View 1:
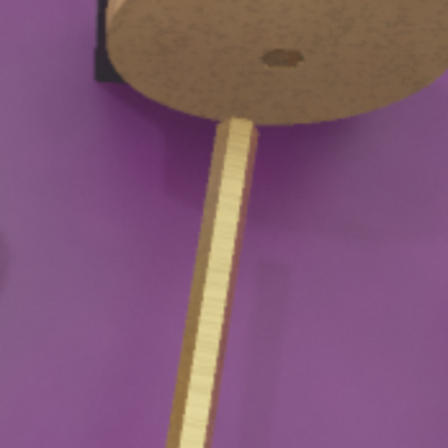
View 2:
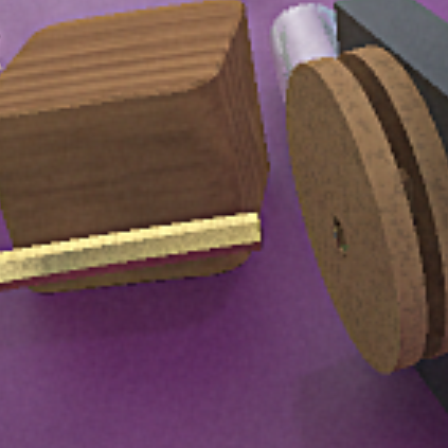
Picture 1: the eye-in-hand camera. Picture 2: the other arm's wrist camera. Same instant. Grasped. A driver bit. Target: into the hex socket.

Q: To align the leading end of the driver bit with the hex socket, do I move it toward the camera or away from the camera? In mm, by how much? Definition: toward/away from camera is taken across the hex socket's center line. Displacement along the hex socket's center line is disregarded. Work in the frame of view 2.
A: 3.9 mm toward
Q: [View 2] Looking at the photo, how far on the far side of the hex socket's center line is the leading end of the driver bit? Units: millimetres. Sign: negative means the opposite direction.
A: +3.9
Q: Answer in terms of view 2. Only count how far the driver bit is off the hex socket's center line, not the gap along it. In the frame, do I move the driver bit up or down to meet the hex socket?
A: down
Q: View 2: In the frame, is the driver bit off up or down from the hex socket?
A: up
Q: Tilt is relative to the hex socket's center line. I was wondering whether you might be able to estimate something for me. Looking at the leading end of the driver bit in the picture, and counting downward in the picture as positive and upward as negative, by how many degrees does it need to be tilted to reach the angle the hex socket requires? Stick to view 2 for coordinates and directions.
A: -9°
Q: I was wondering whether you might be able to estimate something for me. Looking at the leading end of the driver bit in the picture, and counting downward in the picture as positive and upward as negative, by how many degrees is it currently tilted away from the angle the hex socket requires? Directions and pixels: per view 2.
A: +9°
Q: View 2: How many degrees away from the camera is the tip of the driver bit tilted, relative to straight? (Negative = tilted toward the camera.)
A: -4°
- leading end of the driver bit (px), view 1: (238, 126)
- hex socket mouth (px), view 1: (282, 59)
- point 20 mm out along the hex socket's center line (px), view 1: (281, 230)
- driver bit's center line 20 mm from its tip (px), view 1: (212, 294)
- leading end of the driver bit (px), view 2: (260, 231)
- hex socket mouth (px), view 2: (340, 236)
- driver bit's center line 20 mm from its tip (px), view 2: (102, 254)
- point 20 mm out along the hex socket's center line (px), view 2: (184, 285)
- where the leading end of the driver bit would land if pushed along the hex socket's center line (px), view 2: (325, 211)
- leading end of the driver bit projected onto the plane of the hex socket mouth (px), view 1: (239, 52)
